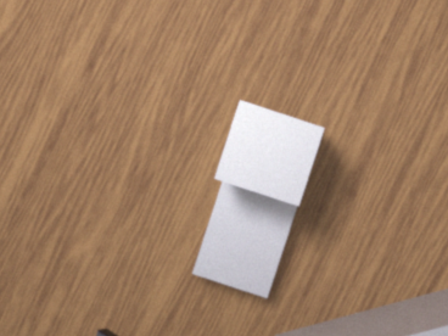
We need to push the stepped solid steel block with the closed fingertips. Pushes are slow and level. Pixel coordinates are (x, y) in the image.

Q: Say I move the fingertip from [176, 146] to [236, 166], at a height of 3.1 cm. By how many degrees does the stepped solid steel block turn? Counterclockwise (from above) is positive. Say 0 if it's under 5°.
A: 0
